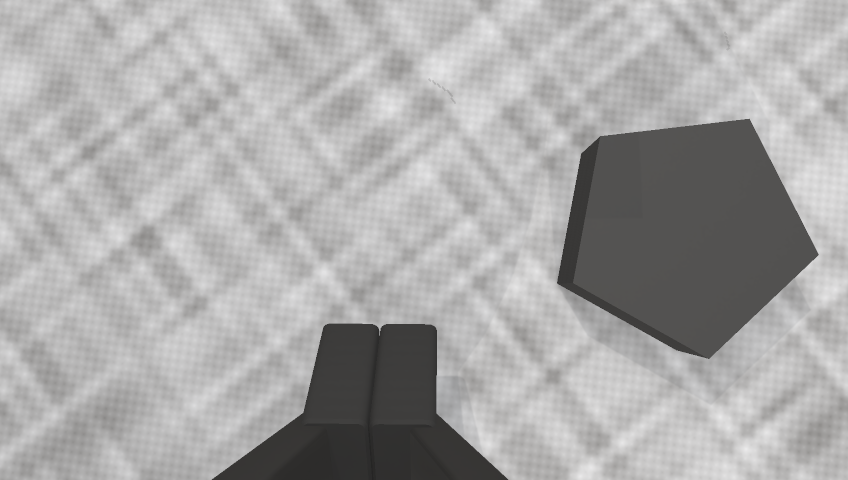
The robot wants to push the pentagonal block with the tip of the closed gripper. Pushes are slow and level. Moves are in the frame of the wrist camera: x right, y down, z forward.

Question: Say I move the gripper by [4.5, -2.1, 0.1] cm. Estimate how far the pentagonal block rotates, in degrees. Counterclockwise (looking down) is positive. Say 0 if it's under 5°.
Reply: 0
